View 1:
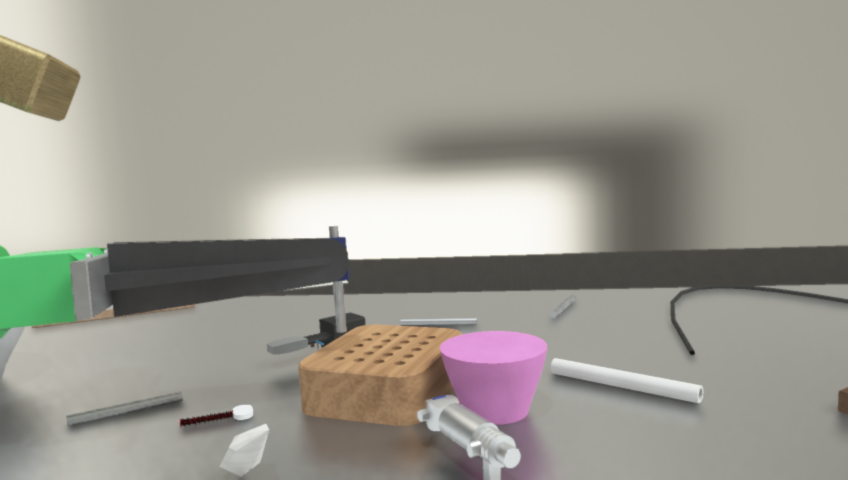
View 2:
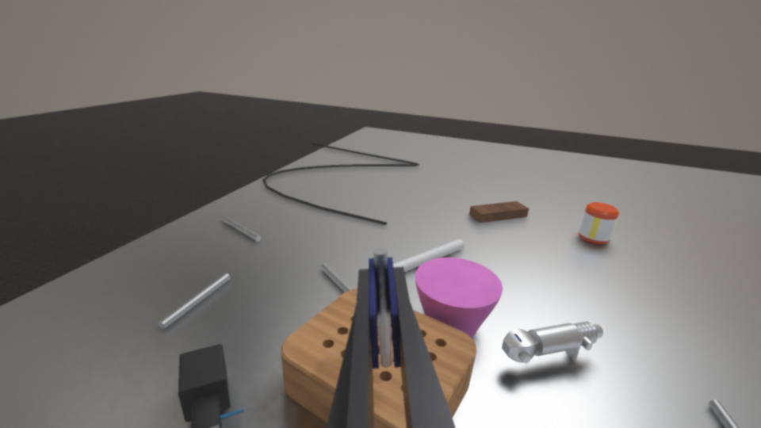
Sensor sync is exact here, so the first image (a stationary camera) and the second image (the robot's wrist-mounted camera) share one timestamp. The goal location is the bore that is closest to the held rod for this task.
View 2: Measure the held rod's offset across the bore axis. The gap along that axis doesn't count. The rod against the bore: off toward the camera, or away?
toward the camera
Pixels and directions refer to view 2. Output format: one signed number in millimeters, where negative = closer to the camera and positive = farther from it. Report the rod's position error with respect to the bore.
-2.9
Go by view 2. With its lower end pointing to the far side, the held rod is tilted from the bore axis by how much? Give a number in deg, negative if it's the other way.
0
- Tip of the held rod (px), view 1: (341, 331)
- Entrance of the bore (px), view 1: (349, 351)
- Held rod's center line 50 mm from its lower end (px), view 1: (333, 225)
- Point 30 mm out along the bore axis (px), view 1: (344, 290)
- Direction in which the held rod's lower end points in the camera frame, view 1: [0.07, 1.00, 0.05]
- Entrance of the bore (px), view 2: (385, 376)
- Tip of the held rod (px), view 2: (386, 362)
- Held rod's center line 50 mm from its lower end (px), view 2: (380, 251)
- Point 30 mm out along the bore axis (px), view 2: (389, 317)
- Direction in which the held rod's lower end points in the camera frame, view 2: [0.05, 0.90, 0.42]
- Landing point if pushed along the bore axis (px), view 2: (385, 381)
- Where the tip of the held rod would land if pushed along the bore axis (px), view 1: (343, 352)
